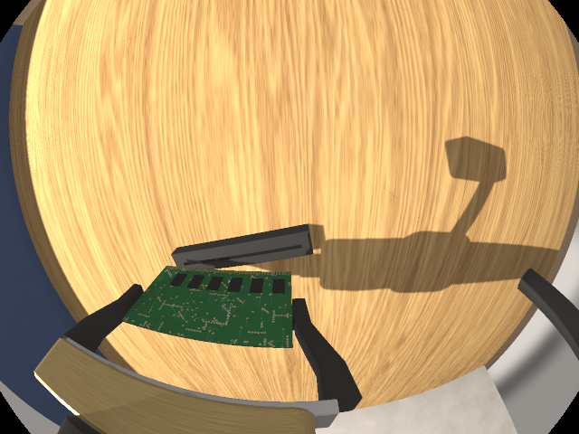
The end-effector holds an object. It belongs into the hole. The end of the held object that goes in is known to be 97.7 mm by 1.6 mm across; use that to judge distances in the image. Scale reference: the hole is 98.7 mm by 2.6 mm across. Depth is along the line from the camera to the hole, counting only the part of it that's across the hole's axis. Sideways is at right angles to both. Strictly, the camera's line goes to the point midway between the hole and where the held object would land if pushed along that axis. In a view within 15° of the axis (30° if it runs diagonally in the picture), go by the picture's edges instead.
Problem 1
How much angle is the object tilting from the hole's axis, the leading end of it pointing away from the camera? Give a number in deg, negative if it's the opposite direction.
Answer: 3.3

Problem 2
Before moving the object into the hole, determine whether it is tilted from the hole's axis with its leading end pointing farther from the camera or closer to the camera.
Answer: Farther

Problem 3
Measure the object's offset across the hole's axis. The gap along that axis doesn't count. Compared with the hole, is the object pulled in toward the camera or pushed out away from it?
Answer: Pushed out

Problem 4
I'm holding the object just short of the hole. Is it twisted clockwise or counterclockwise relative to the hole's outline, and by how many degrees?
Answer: Clockwise, 12.6 degrees.

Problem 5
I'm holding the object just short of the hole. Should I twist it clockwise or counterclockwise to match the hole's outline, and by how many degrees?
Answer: Counterclockwise, 12.6 degrees.
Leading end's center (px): (223, 270)
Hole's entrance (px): (236, 257)
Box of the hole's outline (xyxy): [185, 245, 299, 265]
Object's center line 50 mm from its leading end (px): (201, 320)
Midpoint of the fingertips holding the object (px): (208, 301)
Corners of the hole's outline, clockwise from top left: (185, 263), (299, 245), (299, 248), (186, 265)
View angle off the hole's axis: 36.6 deg
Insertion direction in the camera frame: [0.02, -0.38, 0.93]
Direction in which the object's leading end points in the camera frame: [-0.01, -0.33, 0.94]
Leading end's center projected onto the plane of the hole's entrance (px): (227, 261)
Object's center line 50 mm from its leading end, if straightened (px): (200, 323)
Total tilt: 3.3 deg
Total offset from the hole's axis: 9 mm
